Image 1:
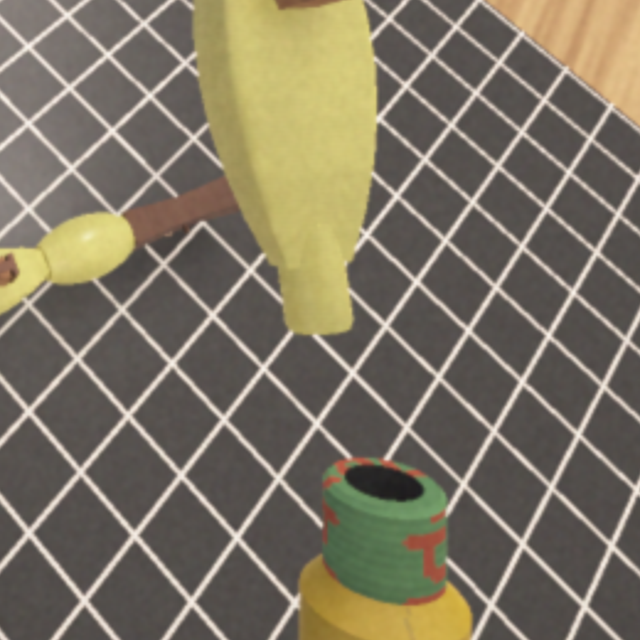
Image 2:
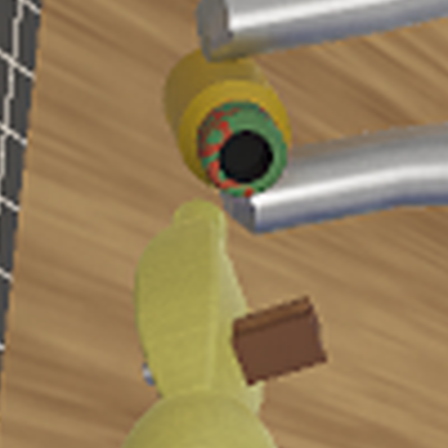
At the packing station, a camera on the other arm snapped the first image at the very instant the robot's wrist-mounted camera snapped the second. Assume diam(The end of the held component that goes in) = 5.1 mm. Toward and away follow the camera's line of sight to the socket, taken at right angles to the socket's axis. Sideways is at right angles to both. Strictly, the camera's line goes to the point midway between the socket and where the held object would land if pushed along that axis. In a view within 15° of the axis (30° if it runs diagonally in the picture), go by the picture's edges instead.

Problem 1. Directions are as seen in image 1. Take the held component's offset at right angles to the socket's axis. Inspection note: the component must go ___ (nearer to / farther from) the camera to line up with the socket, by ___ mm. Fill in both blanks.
Nearer to, 5 mm
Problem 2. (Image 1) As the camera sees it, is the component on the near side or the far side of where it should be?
the far side
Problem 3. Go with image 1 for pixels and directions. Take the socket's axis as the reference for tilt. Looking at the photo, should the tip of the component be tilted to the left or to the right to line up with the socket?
To the left.
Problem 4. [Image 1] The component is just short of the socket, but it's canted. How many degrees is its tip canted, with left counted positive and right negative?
-9°
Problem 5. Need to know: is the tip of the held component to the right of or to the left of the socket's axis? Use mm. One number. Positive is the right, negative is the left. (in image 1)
-5
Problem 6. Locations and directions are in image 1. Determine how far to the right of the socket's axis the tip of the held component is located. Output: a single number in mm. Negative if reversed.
-5
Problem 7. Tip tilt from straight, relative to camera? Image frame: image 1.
6° toward the camera.
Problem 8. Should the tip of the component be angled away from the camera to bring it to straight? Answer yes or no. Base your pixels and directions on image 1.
yes
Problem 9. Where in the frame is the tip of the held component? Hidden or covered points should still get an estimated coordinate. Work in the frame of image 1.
(319, 328)
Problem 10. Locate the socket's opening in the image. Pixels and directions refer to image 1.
(383, 482)
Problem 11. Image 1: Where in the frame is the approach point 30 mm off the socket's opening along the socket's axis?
(386, 46)
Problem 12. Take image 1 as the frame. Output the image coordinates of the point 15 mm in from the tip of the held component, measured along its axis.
(292, 126)
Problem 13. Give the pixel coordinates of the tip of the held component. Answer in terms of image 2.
(198, 222)
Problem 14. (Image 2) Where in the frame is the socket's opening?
(245, 157)
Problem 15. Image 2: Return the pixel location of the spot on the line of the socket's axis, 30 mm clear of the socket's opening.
(297, 258)
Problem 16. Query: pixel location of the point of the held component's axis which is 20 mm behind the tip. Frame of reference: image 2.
(198, 326)
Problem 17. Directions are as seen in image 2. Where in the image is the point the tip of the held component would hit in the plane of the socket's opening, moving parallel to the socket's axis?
(188, 196)
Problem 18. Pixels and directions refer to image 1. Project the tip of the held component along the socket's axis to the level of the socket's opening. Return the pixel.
(318, 442)
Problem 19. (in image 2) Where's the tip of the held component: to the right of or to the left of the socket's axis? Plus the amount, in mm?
7 mm left
